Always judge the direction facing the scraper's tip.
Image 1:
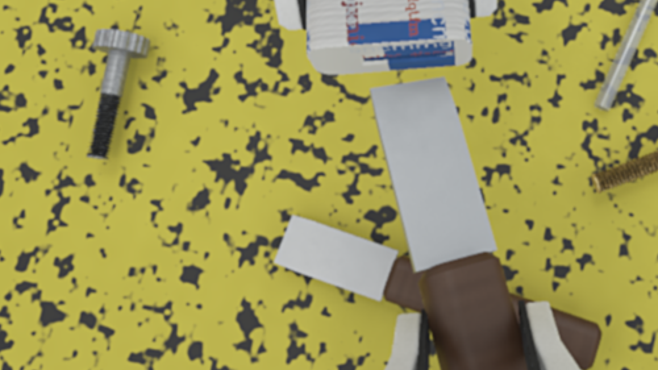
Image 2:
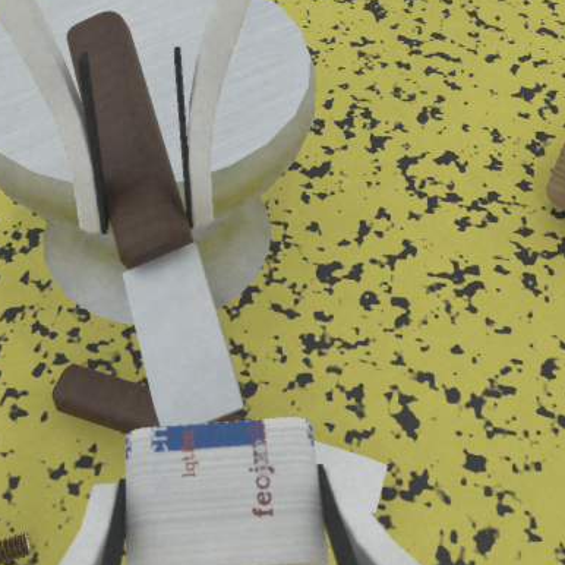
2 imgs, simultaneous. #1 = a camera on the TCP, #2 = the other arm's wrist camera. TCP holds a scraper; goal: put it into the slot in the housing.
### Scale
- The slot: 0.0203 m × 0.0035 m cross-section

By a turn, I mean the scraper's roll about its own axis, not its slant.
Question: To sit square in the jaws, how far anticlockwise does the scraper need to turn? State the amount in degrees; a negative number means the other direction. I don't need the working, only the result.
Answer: -18.6

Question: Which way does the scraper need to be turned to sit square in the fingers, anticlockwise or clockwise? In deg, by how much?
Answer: clockwise, 18.6°

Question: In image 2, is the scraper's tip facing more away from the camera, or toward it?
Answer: toward
